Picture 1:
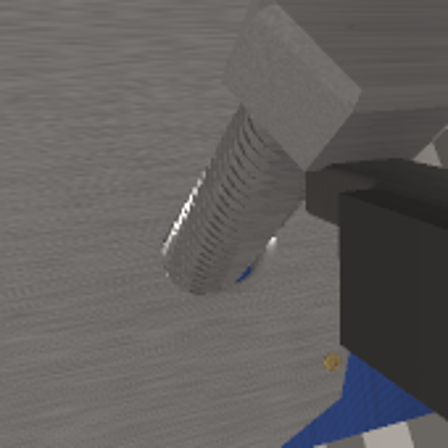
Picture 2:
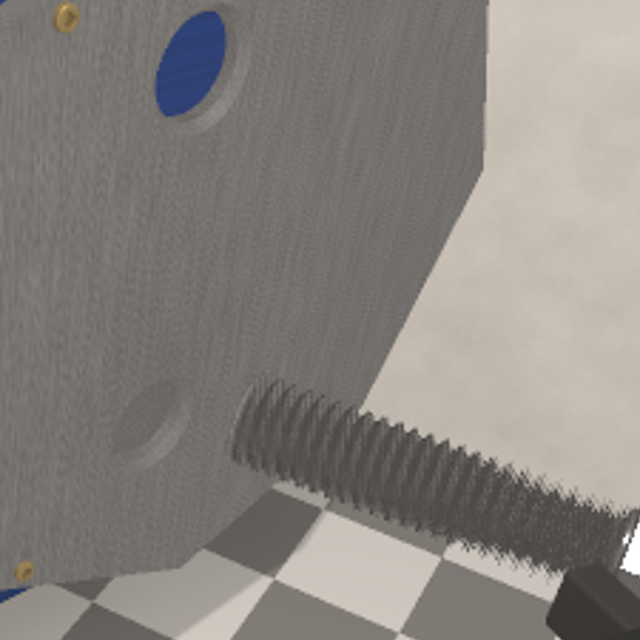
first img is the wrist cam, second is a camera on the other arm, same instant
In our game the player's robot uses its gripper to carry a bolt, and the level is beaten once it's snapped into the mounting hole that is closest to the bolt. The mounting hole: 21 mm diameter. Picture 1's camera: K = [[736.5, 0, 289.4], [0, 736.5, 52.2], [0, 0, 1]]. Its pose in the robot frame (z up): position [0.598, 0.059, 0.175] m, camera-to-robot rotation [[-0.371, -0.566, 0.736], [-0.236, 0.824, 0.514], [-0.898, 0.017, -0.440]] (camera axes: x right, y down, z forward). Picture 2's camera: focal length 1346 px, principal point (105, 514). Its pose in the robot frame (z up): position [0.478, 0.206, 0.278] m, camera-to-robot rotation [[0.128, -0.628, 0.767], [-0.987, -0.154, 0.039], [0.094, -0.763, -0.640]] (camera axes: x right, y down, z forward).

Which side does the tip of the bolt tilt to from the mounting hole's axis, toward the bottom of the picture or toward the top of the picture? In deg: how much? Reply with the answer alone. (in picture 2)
Down, 15°
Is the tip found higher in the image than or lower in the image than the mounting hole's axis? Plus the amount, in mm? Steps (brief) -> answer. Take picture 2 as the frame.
Tip at (245, 416), mounting hole at (153, 425)
Gap along the axis ≈ 25.6 mm
Pushed straight in, it lands at (161, 358)
Its miss has a component of 59.1 px toward the top of the picture
Scale that way ≈ 4.57 px/mm
Offset = 59.1 / 4.57 = 12.9 mm
Answer: Higher, 12.9 mm
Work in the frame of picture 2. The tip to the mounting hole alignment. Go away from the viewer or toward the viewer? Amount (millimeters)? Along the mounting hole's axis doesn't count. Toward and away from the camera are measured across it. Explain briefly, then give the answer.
Picture 2: tip at (245, 416), mounting hole at (153, 425)
Picture 1: tip at (201, 256), mounting hole at (234, 245)
Let g be the gap along the axis, d the offset away from picture 2's camera, and s the offset downward in picture 2
s ≈ -12.9 mm
In picture 2 it looks 14.2 mm out along the axis: 0.83 g + 0.55 d + 0.01 s = 14.2
In picture 1 it looks 2.4 mm across the axis (down is positive): -0.8 d + 0.6 s = 2.4
Solving: g = 25.7 mm, d = -12.7 mm
Answer: Away, 12.7 mm
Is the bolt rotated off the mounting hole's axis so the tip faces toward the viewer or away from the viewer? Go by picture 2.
Toward
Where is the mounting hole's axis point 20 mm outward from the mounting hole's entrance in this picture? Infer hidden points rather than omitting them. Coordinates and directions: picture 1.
(262, 244)
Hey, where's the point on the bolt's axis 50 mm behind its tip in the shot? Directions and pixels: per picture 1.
(271, 158)
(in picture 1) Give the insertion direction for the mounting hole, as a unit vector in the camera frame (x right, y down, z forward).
[-0.42, 0.24, 0.87]
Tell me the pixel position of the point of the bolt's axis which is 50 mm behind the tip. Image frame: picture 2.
(480, 504)
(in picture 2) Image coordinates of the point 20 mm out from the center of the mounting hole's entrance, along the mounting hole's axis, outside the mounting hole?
(214, 471)
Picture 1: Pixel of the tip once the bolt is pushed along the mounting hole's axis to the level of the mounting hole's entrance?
(170, 255)
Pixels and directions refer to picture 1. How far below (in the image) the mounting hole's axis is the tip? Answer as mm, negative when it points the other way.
2.8
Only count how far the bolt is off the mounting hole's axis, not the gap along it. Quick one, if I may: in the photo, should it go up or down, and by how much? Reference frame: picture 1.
Up, 2.8 mm
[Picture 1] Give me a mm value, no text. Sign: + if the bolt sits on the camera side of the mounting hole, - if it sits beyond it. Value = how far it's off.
17.9
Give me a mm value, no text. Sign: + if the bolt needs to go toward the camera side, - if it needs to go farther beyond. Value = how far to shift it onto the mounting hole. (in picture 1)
-17.9
